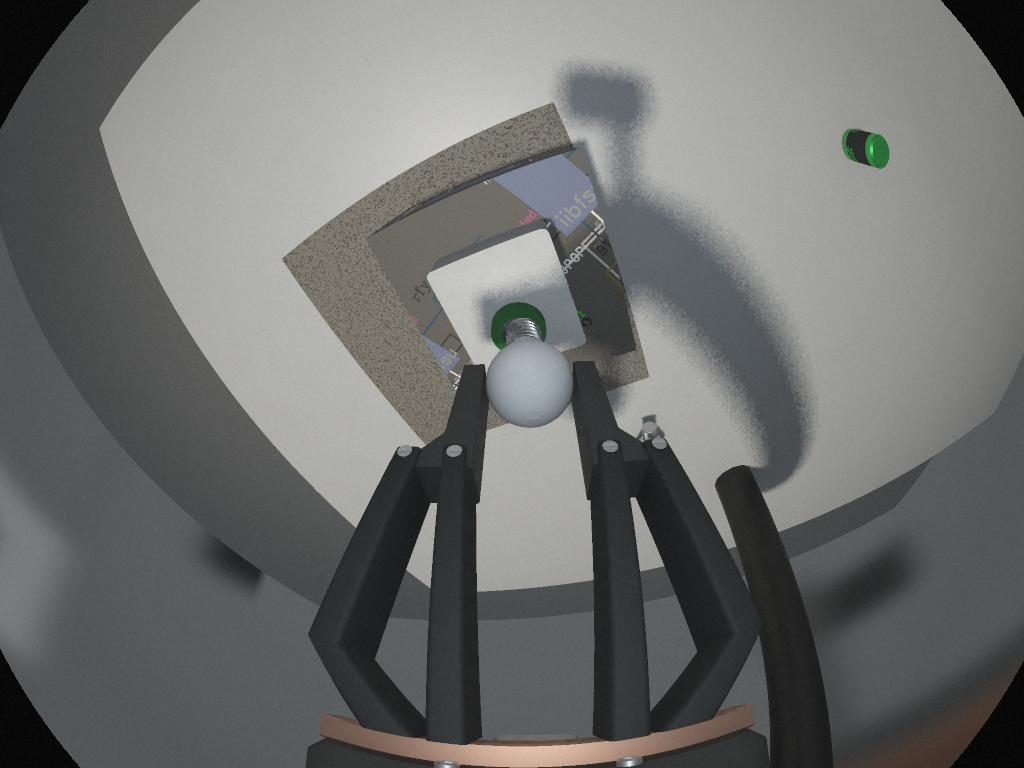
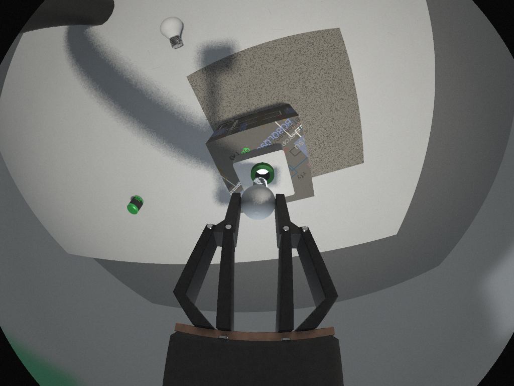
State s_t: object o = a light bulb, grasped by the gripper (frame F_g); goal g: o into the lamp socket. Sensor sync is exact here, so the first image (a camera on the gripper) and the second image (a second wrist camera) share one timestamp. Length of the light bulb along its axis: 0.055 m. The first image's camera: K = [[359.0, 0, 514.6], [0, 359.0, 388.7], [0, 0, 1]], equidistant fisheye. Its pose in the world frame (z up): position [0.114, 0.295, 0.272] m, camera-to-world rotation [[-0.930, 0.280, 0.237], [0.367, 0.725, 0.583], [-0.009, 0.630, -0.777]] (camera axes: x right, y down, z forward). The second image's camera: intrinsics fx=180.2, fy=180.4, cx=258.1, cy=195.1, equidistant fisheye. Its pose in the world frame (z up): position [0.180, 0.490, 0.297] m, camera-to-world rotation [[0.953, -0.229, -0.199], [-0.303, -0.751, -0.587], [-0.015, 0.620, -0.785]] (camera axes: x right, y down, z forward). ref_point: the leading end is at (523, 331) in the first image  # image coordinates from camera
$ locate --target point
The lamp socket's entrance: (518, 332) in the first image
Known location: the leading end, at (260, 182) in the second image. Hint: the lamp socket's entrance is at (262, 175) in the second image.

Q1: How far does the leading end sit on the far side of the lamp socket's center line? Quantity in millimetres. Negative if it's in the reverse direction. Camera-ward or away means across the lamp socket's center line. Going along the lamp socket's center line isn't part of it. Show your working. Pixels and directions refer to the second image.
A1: The second image: leading end at (260, 182), lamp socket at (262, 175)
The first image: leading end at (523, 331), lamp socket at (518, 332)
Let g be the gap along the axis, d the offset away from the second image's camera, and s the offset to the right in the second image
s ≈ -2.5 mm
In the second image it looks 8.5 mm out along the axis: 0.53 g + 0.85 d + 0.01 s = 8.5
In the first image it looks -0.5 mm out along the axis: 0.5 g - 0.86 d + 0.06 s = -0.5
Solving: g = 8.0 mm, d = 5.0 mm
Final answer: 5.0

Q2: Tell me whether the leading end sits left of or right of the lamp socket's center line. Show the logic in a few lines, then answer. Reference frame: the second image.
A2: Leading end at (260, 182), lamp socket at (262, 175)
Gap along the axis ≈ 8.1 mm
Pushed straight in, it lands at (260, 179)
Its miss has a component of 2.1 px left
Scale that way ≈ 0.83 px/mm
Offset = 2.1 / 0.83 = 2.5 mm
Final answer: Left

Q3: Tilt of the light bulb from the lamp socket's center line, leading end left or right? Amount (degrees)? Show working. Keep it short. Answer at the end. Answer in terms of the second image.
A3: Leading end at (260, 182)
50 mm back along its center line: (257, 210)
If it were straight, that would be at (260, 212)
The difference has a component of 3.0 px left
At about 1.05 px/mm, that's 3.0 / 1.05 = 2.9 mm
Its rear end leans asin(2.9 / 50) = 3° that way, so its leading end points right
Final answer: 3° right

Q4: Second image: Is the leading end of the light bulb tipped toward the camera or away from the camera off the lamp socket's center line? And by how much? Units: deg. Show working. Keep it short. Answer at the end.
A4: If it were straight, the light bulb would be seen about 34° from end-on
It's seen about 31° from end-on
Its rear end leans 34 - 31 = 3° toward the camera, so its leading end points away from the camera
Final answer: 3° away
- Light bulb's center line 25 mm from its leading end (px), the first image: (527, 363)
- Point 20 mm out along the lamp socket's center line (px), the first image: (518, 354)
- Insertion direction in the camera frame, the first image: [0.01, -0.63, 0.78]
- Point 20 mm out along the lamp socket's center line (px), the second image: (262, 185)
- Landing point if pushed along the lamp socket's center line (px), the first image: (522, 323)

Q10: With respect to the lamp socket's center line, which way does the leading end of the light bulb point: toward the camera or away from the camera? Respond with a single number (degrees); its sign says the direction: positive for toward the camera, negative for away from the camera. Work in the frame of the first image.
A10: 3
